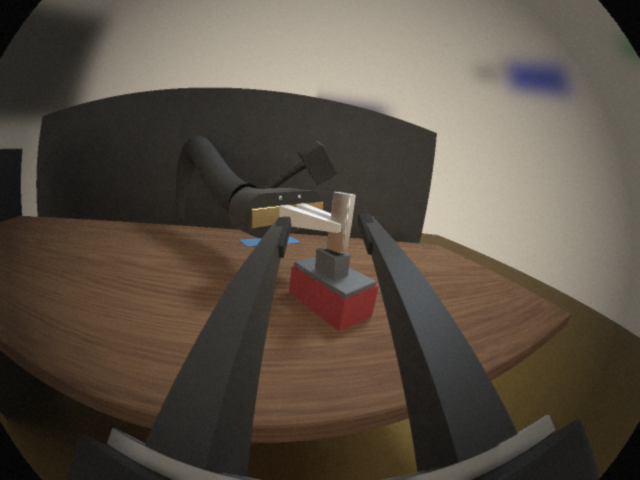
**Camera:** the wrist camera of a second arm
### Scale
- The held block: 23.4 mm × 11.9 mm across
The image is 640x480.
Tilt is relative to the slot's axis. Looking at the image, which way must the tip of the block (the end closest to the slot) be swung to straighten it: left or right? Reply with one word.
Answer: right
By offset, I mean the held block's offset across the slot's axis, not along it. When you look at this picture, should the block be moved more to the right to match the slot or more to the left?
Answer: left
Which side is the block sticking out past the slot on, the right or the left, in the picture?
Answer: right
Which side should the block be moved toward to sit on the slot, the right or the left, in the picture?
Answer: left
